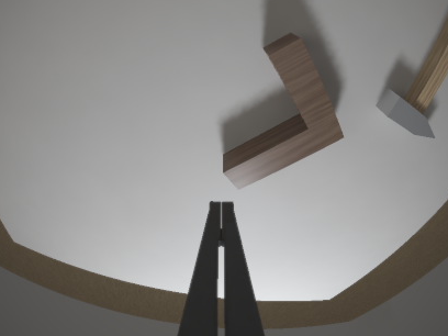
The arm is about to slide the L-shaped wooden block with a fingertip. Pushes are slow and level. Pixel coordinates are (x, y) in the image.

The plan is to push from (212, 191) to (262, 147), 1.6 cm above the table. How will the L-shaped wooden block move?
It slides along with almost no turn.
